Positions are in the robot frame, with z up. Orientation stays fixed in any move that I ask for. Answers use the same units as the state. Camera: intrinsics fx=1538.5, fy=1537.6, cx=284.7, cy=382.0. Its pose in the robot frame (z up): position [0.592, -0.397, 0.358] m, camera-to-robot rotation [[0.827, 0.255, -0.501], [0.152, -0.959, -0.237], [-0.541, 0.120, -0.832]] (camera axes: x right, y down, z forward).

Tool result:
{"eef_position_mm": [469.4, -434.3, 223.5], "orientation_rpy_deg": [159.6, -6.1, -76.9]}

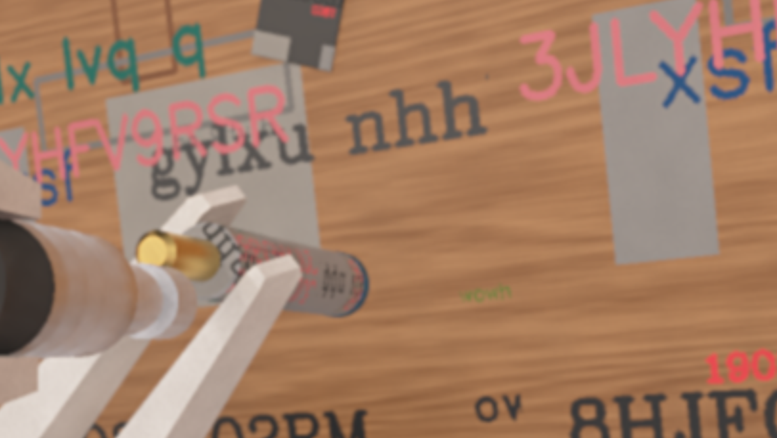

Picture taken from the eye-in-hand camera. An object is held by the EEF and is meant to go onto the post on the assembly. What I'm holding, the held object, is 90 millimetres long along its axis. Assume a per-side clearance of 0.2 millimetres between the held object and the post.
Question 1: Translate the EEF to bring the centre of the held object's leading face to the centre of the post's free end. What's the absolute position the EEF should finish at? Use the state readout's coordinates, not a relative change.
[463.7, -427.1, 220.6]
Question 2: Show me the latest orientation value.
[159.6, -6.1, -76.9]
